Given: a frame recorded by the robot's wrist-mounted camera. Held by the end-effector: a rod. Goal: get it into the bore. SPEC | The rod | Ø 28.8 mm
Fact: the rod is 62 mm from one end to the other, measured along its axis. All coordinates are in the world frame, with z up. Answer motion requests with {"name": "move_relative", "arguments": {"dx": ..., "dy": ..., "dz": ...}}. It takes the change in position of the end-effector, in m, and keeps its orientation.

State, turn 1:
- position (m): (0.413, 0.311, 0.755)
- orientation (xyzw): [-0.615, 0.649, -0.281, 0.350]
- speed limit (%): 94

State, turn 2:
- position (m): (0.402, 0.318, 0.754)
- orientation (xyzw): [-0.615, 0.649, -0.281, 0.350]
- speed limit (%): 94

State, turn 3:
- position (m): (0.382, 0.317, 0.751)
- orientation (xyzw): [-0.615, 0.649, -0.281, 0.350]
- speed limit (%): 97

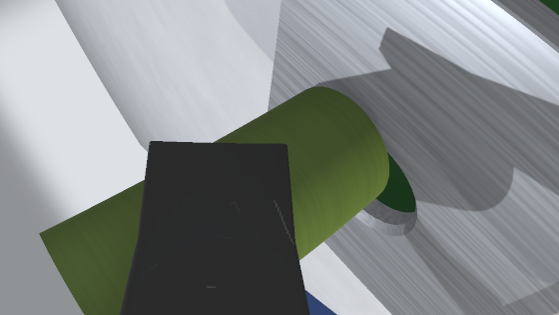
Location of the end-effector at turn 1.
(0.413, 0.311, 0.755)

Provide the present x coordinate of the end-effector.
0.382

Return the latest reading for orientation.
[-0.615, 0.649, -0.281, 0.350]
